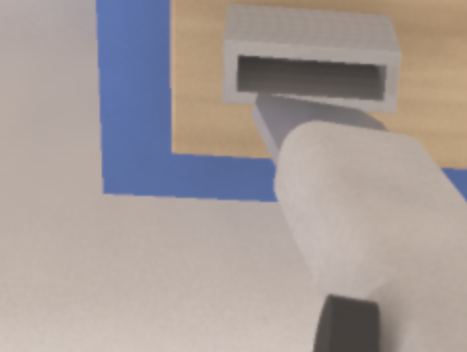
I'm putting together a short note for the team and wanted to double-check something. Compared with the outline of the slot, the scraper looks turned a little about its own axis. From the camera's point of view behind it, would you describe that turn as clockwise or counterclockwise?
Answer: Clockwise

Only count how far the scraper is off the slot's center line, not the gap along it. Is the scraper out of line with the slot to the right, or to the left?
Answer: left

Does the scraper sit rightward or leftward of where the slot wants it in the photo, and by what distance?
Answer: Leftward, 0.9 mm

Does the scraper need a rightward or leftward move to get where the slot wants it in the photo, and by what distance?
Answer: Rightward, 0.9 mm

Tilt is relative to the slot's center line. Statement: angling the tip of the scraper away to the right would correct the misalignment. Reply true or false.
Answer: true

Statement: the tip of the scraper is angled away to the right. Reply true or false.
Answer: false

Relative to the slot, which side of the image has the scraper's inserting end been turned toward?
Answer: Left

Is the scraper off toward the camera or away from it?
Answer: away

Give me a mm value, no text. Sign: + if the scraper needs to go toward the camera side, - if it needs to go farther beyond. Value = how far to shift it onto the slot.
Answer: 2.1
